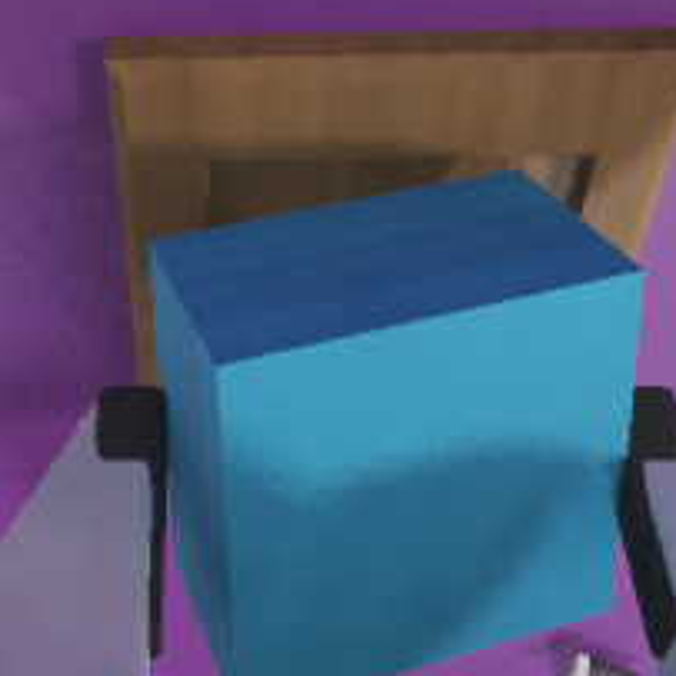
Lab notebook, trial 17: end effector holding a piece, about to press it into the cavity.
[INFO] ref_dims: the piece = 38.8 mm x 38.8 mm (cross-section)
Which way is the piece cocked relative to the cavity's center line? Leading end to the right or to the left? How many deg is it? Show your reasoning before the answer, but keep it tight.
Leading end at (342, 368)
20 mm back along its center line: (429, 491)
If it were straight, that would be at (359, 551)
The difference has a component of 75.6 px to the right
At about 11.08 px/mm, that's 75.6 / 11.08 = 6.8 mm
Its back end leans asin(6.8 / 20) = 20° that way, so its leading end points to the left
So: Left, 20°
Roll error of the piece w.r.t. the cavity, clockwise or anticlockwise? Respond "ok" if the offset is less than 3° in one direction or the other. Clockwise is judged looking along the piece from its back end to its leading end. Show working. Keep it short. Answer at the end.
Across its leading end, its midline runs from (162, 410) to (510, 329)
Matched to the cavity, that would run from (162, 414) to (510, 326)
So it's rolled about 1° clockwise
So: ok
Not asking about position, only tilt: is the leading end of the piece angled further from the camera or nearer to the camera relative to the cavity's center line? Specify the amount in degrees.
Further, 19°
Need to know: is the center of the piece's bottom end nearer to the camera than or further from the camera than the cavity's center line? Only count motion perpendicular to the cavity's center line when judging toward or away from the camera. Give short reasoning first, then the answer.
Leading end at (342, 368), cavity at (386, 279)
Gap along the axis ≈ 13.6 mm
Pushed straight in, it lands at (333, 265)
Its miss has a component of 18.9 px nearer to the camera
Scale that way ≈ 5.6 px/mm
Offset = 18.9 / 5.6 = 3.4 mm
So: Nearer
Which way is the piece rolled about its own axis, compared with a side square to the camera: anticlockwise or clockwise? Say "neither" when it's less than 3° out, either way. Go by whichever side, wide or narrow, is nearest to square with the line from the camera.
Clockwise
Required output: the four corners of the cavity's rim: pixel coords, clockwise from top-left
(206, 160), (597, 154), (536, 378), (213, 382)
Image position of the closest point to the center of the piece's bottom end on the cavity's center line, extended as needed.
(399, 382)
